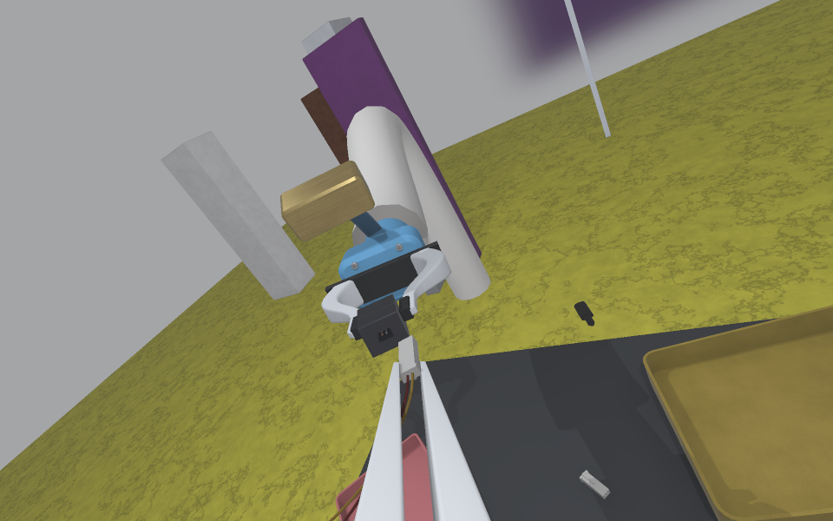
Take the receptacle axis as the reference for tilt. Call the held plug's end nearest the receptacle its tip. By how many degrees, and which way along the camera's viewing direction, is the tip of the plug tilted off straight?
7° toward the camera

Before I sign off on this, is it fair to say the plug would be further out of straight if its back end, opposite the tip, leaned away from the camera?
Yes

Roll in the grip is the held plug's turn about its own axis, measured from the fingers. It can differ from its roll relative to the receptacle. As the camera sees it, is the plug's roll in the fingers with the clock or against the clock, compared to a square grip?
against the clock

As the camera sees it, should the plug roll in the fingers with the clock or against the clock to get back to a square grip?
with the clock

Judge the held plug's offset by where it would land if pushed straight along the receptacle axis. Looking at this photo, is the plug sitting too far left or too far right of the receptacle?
It's sitting too far right.

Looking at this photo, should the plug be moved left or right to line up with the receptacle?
It should be moved left.

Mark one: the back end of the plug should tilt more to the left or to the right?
right

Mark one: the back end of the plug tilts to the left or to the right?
left

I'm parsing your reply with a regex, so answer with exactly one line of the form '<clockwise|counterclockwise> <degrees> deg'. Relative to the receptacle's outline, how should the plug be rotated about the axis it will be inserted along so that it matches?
clockwise 8 deg

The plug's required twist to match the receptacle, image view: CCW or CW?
CW
